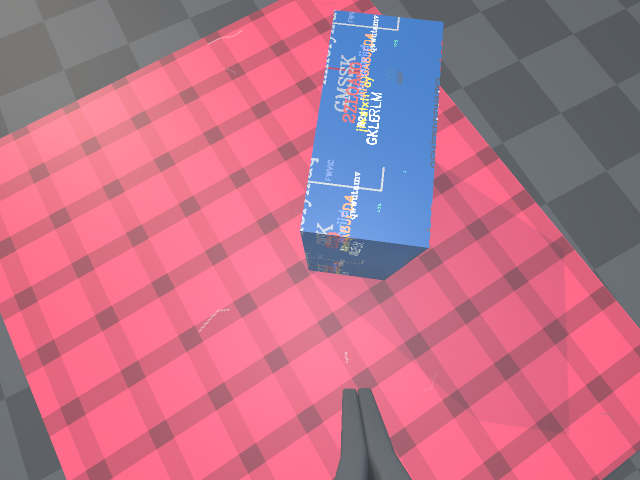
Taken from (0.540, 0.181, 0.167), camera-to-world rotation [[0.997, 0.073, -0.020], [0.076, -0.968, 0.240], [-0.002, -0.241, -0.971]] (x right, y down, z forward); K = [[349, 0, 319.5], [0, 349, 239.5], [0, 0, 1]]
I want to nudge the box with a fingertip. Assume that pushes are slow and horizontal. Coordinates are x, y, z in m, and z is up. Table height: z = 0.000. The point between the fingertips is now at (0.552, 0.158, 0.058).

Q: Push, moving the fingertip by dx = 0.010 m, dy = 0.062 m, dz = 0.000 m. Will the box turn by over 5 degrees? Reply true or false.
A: true

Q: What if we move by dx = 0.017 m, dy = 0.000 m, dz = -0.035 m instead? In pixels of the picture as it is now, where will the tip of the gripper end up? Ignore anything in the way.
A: (391, 393)

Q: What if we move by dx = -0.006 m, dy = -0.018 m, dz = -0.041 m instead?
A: (328, 435)
